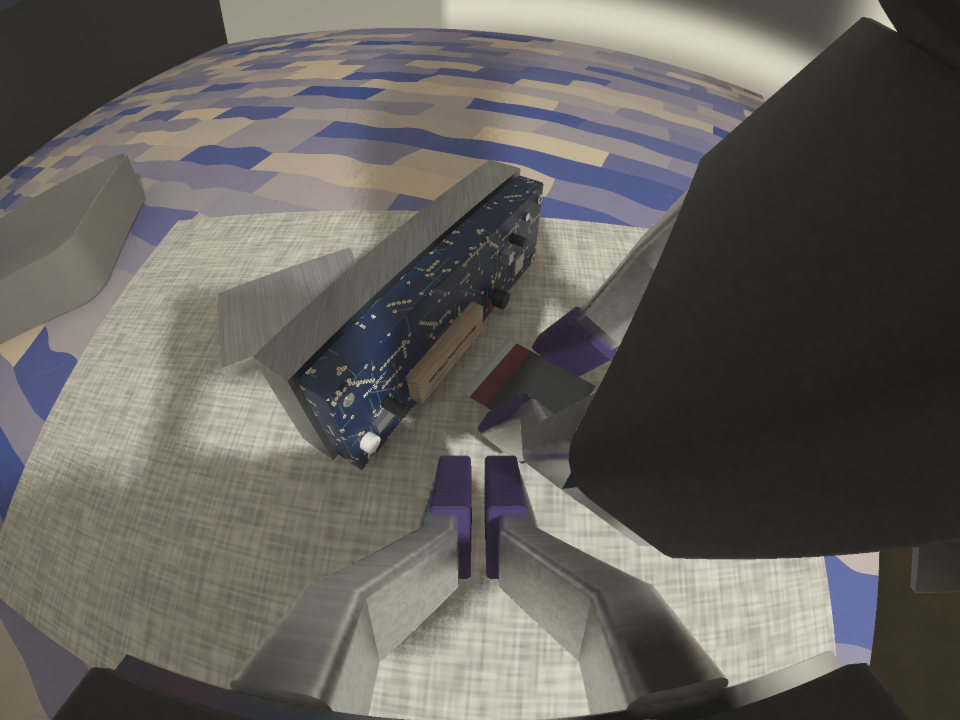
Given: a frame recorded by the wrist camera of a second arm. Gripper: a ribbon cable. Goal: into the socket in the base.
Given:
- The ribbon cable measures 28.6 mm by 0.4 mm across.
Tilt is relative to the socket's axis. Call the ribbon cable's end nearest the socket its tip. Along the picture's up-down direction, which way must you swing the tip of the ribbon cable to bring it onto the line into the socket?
Downward
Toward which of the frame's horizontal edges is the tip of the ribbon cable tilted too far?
Toward the top edge
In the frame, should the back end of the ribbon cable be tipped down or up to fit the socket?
up
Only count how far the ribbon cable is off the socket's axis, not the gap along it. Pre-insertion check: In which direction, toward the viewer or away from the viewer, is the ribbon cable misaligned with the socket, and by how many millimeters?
Toward the viewer, 3 mm
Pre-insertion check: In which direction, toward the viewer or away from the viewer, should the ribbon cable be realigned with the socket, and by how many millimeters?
Away from the viewer, 3 mm
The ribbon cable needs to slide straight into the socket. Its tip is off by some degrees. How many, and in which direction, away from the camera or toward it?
2.5 degrees, away from the camera.
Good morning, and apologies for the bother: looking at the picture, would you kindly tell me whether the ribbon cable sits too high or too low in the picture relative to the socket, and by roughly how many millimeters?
Too high, by 2 mm
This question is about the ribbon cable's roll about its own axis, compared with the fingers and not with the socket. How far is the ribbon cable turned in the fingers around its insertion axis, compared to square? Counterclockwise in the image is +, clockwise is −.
-5.4°
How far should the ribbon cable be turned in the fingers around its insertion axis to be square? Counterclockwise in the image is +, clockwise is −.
5.4°
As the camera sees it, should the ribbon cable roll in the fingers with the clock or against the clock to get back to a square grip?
against the clock
